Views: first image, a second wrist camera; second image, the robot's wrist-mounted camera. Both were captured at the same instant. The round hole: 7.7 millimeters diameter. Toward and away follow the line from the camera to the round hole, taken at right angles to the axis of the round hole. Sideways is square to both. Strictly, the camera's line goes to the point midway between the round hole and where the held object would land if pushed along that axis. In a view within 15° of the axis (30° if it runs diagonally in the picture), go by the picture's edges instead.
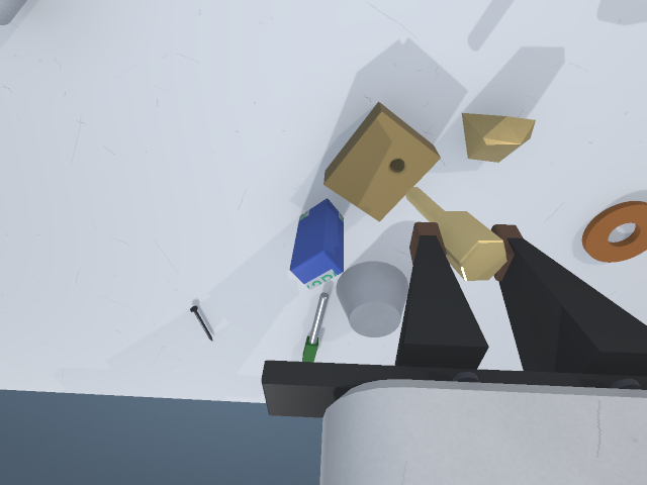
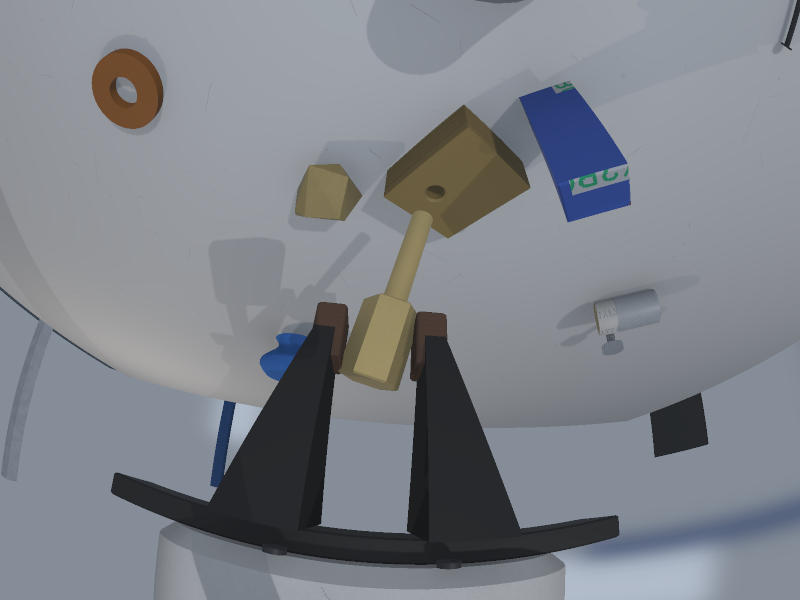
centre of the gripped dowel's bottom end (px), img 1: [413, 194]
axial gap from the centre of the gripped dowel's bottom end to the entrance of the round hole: 19.4 mm
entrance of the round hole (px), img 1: [397, 166]
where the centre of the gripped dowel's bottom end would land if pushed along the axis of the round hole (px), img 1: [407, 176]
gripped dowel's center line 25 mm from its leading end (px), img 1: [437, 217]
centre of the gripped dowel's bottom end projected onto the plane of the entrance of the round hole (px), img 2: [423, 182]

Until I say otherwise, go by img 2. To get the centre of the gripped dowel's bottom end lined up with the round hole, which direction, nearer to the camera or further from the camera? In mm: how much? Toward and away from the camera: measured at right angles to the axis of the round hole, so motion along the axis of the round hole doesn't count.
6.1 mm further

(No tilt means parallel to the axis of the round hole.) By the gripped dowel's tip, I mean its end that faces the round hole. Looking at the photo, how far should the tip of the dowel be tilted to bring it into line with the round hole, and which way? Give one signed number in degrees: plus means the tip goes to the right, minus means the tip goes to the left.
-13.6°

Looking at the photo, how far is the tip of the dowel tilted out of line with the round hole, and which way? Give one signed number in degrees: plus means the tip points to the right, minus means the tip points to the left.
13.6°
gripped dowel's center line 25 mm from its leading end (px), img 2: [402, 277]
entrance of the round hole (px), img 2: [435, 193]

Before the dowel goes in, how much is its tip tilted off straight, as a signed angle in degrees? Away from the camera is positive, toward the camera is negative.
-3.7°

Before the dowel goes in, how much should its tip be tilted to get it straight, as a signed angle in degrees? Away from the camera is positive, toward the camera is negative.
+3.7°
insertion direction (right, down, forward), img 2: [0.06, -0.86, 0.50]
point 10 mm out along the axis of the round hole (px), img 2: [435, 211]
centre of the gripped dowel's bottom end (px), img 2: [422, 217]

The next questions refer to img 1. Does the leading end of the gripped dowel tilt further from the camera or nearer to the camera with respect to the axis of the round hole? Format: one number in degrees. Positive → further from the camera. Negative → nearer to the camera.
+0.2

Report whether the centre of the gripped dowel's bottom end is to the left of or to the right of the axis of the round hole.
right

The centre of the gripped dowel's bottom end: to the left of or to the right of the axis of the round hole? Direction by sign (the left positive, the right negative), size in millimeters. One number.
-3.2
